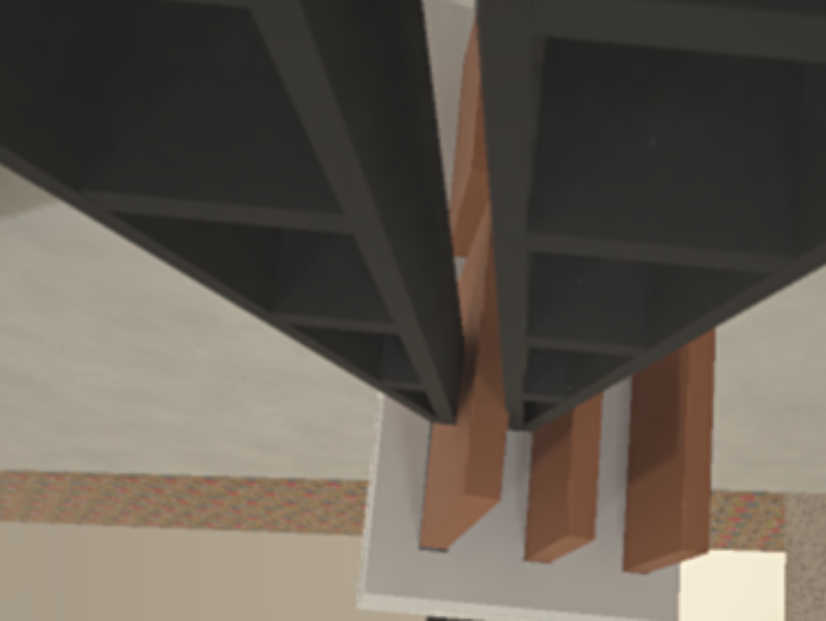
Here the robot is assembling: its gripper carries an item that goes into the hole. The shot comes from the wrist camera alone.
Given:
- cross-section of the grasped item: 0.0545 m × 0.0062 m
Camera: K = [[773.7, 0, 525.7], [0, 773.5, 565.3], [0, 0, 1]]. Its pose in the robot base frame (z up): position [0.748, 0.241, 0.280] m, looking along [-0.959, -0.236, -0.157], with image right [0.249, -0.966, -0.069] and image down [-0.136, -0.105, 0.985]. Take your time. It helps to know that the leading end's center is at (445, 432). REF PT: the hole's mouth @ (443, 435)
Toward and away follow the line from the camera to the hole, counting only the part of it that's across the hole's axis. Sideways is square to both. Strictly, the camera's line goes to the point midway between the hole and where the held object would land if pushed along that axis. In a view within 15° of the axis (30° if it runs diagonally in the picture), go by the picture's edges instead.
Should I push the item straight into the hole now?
Yes. It's lined up and straight, so guide it straight in.

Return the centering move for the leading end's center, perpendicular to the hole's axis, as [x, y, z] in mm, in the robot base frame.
[0.0, 0.0, 0.0]

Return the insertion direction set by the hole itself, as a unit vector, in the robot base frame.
[-1.00, 0.00, 0.00]

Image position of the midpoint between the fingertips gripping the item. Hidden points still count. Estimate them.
(485, 386)

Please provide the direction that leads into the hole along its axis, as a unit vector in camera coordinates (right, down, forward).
[-0.25, 0.14, 0.96]

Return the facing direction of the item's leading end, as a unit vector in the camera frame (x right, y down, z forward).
[-0.26, 0.13, 0.96]

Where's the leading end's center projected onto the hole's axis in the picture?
(445, 432)

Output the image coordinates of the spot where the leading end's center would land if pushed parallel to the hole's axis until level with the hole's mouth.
(443, 435)
